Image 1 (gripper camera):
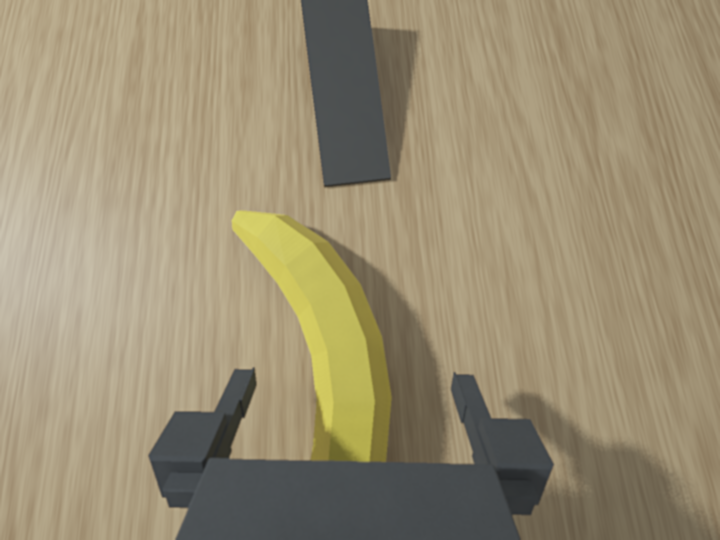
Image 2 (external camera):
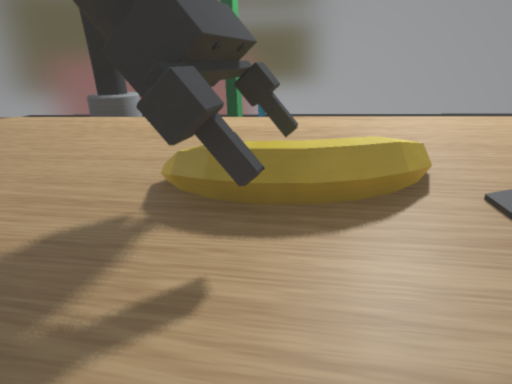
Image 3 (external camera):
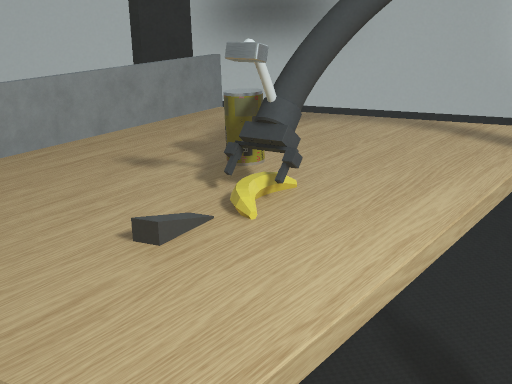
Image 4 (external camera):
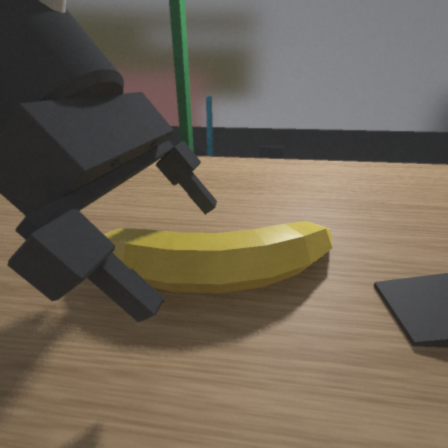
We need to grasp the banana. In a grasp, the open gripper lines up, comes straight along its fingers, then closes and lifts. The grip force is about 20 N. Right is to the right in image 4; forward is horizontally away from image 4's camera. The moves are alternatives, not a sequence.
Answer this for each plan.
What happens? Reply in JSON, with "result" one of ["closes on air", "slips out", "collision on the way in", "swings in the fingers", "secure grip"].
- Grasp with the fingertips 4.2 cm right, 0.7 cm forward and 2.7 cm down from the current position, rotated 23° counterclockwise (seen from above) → {"result": "collision on the way in"}
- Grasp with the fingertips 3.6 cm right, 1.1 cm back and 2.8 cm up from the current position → {"result": "closes on air"}
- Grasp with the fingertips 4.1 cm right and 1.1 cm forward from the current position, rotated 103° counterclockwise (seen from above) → {"result": "collision on the way in"}
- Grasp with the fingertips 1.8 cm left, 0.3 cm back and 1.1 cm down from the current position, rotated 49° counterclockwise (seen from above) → {"result": "collision on the way in"}
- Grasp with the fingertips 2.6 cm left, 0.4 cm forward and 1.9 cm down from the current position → {"result": "secure grip"}
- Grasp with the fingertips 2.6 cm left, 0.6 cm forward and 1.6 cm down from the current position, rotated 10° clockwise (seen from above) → {"result": "secure grip"}
